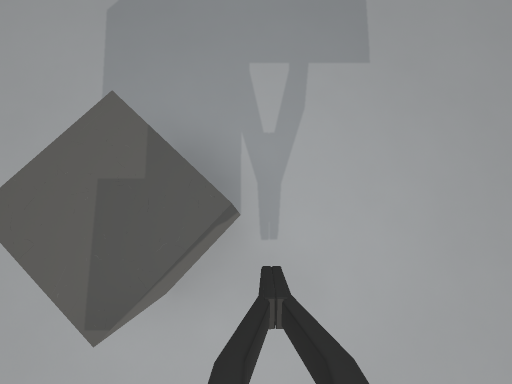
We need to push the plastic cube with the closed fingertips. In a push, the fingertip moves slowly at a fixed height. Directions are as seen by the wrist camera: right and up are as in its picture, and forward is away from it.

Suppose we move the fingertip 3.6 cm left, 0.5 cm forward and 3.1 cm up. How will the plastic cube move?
It slides, and turns counterclockwise by about 5° (seen from above).
